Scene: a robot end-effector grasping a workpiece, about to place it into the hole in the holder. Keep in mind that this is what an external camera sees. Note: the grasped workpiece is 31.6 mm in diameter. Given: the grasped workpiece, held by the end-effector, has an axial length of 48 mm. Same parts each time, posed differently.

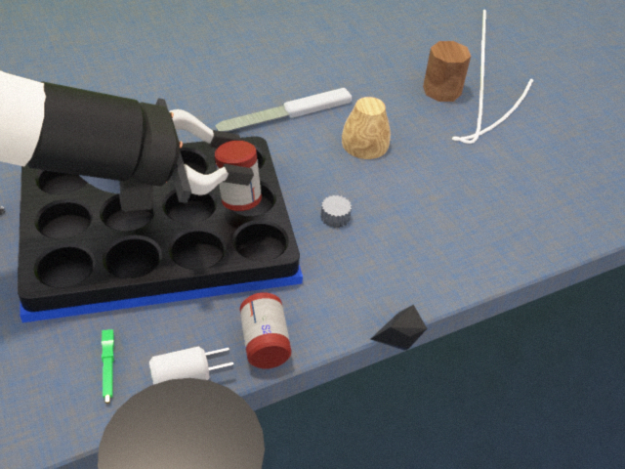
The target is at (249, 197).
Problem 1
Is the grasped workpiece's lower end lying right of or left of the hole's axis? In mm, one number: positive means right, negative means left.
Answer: -6.4
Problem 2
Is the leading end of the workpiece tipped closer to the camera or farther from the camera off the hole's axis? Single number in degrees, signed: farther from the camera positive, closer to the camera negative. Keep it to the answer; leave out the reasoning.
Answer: -9
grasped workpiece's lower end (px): (241, 201)

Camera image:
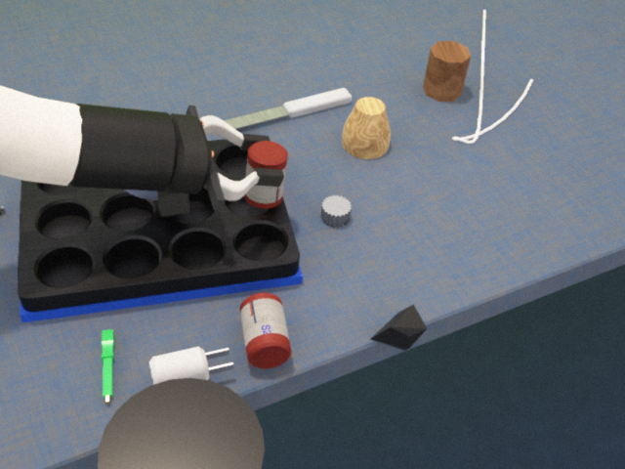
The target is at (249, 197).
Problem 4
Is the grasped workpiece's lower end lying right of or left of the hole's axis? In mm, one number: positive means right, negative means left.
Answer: +10.9
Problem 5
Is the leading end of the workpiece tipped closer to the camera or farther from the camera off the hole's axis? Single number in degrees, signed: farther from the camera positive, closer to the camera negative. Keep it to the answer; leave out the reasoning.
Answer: -4
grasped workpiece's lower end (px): (263, 197)

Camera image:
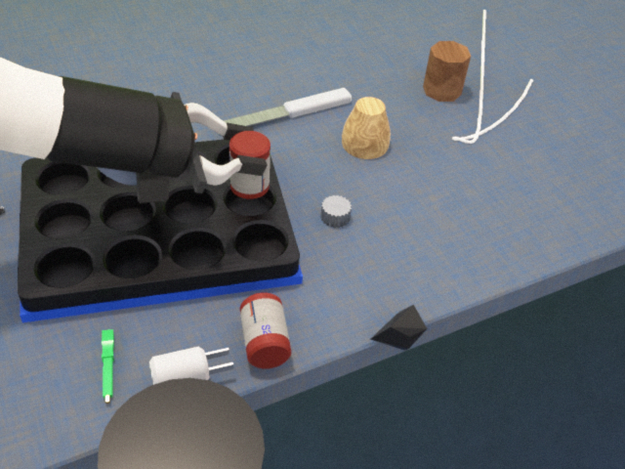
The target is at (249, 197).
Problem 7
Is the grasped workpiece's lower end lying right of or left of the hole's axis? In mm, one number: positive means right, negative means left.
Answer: 0.0
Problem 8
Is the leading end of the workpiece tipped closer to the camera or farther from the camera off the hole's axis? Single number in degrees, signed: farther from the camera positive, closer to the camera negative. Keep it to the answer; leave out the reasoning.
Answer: 0
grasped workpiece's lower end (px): (249, 187)

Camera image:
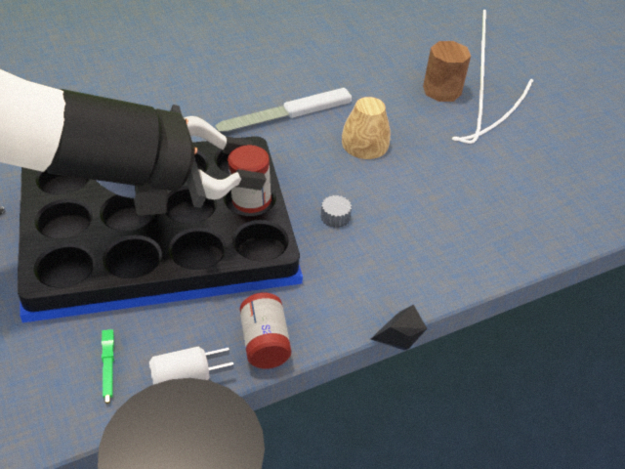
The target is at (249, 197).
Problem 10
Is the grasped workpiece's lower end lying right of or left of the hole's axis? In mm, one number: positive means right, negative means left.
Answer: +1.8
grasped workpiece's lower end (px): (251, 201)
